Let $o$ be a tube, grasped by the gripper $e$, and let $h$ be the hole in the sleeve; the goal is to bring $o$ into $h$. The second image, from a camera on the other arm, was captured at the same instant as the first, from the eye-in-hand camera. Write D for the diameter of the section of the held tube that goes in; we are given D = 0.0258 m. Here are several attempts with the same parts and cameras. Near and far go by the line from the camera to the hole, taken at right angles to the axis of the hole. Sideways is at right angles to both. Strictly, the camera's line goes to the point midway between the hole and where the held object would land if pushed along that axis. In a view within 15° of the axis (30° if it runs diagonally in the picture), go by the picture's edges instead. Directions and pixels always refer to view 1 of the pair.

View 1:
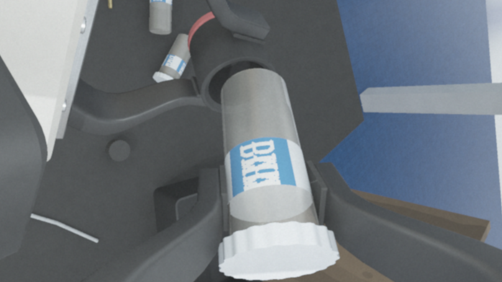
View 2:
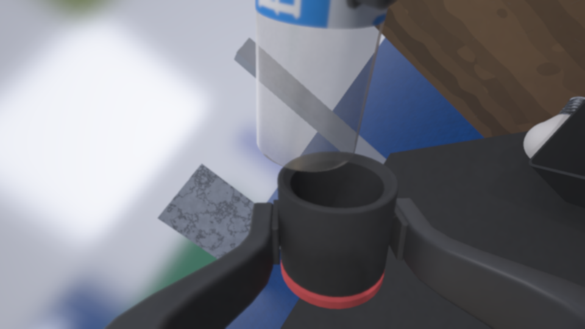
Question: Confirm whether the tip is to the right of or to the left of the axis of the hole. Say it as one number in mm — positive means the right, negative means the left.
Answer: 4.8

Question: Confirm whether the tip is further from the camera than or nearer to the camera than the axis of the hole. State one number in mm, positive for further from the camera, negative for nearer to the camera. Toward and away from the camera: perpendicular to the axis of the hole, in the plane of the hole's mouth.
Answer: -8.2

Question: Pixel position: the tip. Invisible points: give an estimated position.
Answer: (253, 91)

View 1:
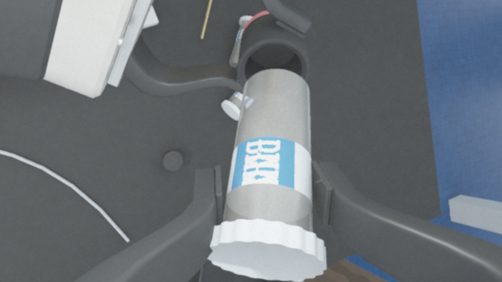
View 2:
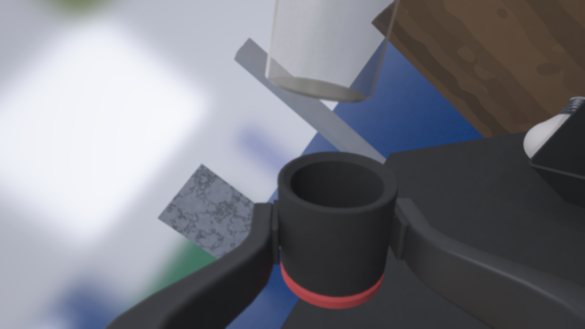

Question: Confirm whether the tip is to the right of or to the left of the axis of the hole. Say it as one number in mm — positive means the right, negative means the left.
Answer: 1.0

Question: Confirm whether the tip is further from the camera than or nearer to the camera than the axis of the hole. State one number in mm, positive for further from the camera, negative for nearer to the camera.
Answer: -7.1

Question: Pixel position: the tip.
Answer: (276, 92)

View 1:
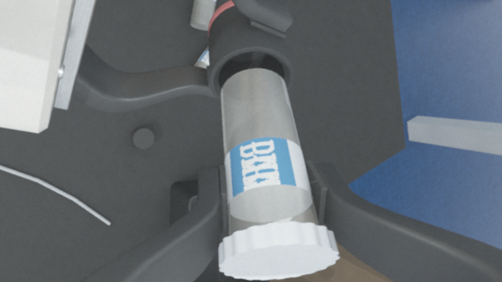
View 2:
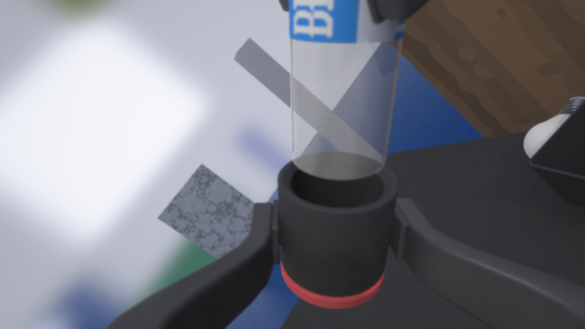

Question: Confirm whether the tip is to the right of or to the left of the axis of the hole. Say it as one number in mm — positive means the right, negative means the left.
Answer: 0.0

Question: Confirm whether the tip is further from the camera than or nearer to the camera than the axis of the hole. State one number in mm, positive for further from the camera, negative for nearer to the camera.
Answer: 0.0

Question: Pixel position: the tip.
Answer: (253, 91)

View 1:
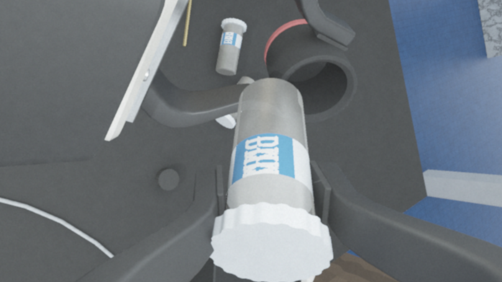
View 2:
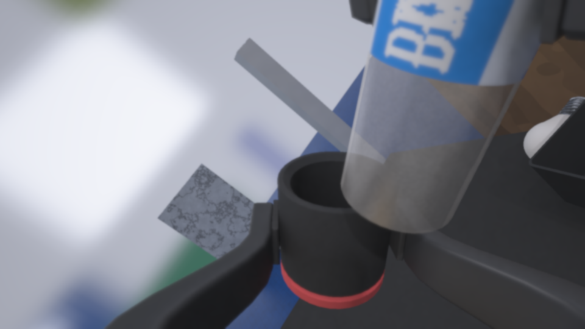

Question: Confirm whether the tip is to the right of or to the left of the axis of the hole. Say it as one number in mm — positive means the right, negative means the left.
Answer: -19.0

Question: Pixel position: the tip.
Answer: (270, 103)

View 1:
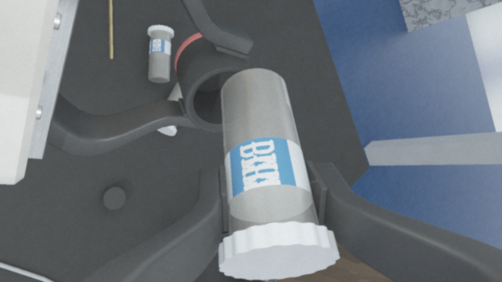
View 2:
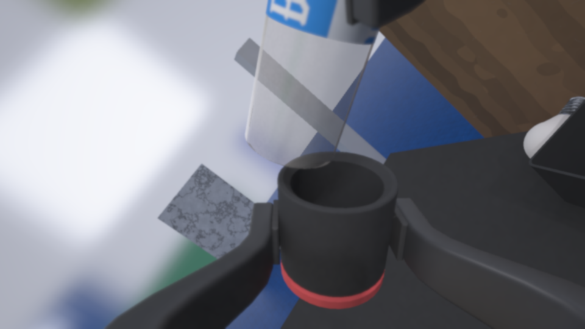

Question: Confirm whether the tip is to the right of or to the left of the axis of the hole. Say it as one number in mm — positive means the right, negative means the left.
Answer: 12.4

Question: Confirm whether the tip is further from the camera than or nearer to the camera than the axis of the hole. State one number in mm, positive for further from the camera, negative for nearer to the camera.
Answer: -6.1

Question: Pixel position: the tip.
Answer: (253, 91)

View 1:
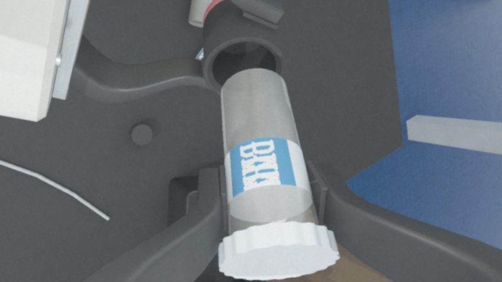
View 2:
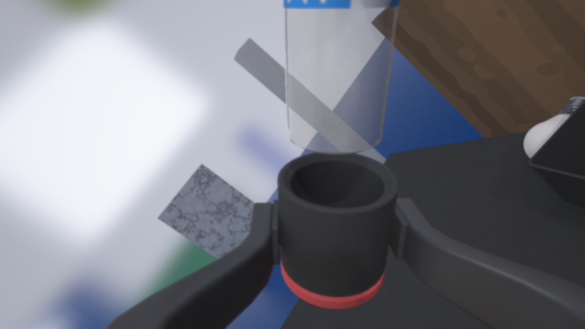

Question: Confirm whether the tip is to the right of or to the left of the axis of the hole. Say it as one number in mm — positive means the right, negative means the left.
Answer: 2.4

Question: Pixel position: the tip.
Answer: (253, 91)
